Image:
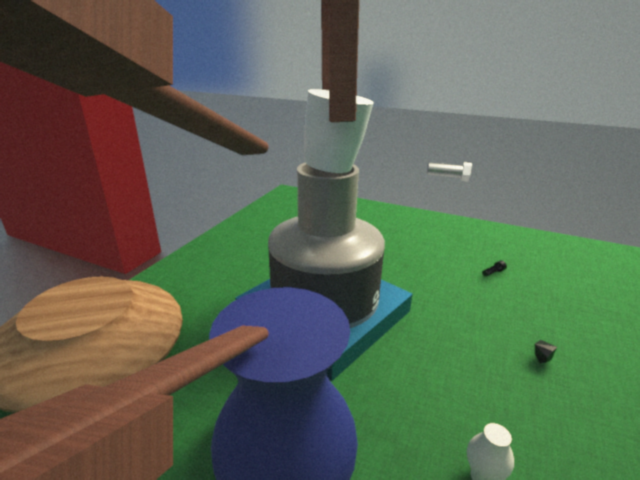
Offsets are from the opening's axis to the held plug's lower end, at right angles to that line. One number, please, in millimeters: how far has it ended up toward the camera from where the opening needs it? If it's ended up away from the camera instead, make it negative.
+19.4 mm
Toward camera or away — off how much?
19.4 mm toward the camera.
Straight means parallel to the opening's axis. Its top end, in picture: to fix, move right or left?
left
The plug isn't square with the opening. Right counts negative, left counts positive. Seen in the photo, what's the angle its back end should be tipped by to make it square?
9.0°
